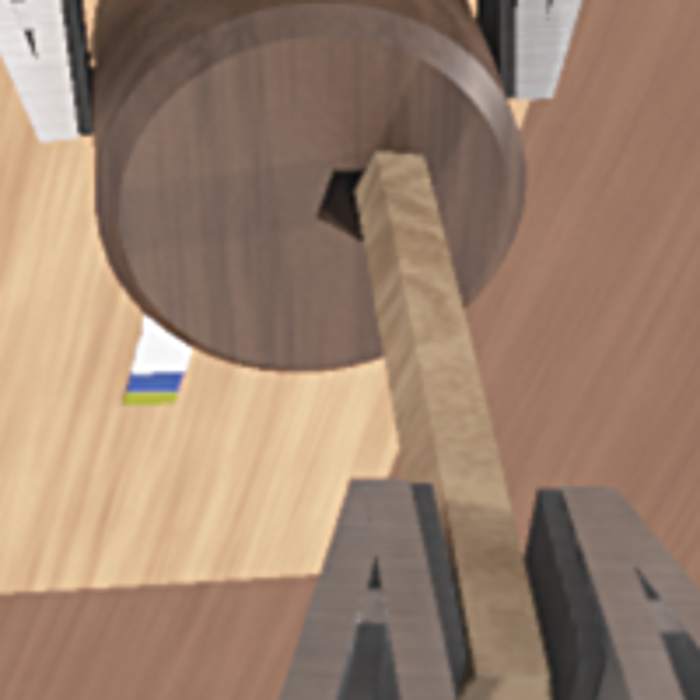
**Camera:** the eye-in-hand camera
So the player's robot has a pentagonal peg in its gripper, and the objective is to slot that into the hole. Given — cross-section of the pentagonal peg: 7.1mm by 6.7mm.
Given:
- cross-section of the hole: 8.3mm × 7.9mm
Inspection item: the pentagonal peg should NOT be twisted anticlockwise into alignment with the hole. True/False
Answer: False
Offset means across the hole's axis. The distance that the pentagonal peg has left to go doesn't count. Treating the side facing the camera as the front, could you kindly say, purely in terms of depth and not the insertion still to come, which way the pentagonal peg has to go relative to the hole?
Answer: Toward the back
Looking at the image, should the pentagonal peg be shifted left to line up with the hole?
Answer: Yes
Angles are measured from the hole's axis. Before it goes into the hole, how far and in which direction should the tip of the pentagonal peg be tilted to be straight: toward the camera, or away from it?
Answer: 7.4° toward the camera
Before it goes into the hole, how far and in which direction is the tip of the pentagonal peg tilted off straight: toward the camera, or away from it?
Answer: 7.4° away from the camera
